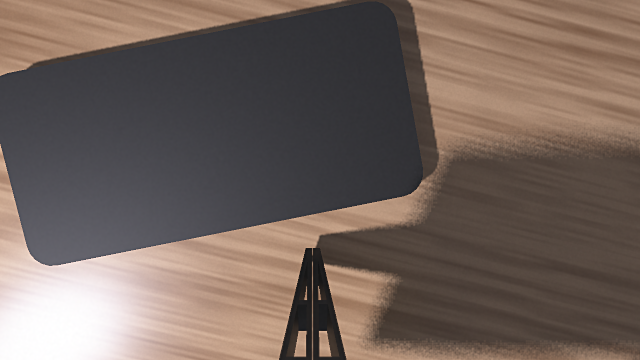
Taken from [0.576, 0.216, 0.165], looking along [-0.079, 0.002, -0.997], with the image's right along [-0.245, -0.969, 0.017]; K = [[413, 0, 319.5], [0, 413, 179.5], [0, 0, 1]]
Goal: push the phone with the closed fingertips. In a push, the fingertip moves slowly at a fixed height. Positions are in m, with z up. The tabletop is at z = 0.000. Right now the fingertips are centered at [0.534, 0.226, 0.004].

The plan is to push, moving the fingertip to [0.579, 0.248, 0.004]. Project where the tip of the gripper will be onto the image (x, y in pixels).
[231, 160]

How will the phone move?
It slides along with almost no turn.

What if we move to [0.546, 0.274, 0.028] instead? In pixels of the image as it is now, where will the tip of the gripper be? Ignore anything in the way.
[167, 277]

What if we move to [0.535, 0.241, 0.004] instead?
[277, 264]

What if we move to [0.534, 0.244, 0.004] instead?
[270, 267]
